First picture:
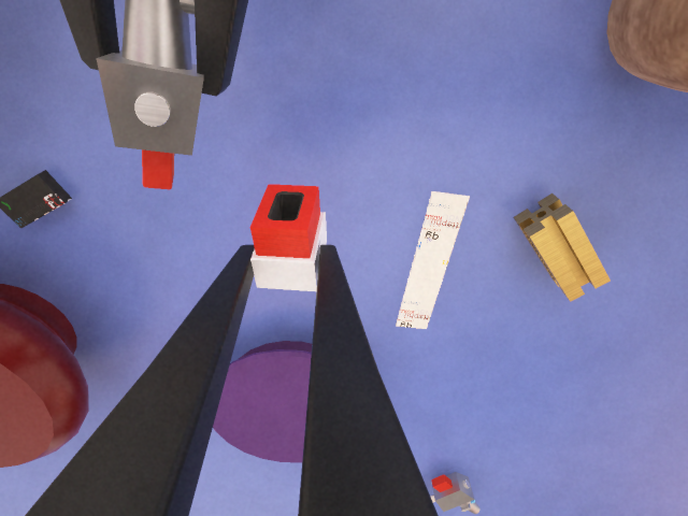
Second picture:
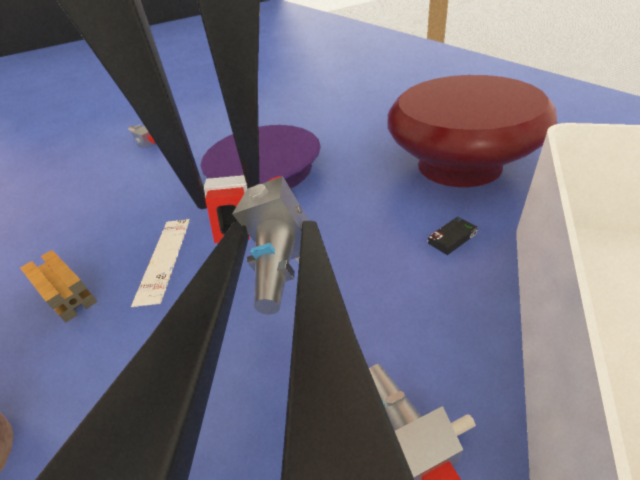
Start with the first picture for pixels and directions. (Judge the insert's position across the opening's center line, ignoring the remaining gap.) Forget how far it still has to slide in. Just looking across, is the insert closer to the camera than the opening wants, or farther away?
closer
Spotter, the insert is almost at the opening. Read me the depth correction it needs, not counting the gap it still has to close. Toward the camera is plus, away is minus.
-8 mm
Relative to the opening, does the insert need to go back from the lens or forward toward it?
Back from the lens, 8 mm.
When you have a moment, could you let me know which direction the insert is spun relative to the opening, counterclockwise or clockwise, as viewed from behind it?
Counterclockwise
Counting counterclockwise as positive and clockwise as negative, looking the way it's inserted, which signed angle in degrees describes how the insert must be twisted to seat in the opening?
-22°
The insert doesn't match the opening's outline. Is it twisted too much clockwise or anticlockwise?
anticlockwise
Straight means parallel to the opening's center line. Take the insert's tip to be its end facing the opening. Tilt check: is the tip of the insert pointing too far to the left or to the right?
left
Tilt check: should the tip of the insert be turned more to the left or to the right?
right
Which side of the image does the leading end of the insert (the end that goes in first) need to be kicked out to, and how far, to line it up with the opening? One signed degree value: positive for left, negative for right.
-17°
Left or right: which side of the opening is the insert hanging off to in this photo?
left
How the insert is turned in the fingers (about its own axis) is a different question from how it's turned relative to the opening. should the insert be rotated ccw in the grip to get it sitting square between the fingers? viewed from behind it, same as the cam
no
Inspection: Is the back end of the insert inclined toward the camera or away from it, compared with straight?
The back end is inclined 12° away from the camera.
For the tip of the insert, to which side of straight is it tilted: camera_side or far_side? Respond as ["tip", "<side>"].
["tip", "camera_side"]
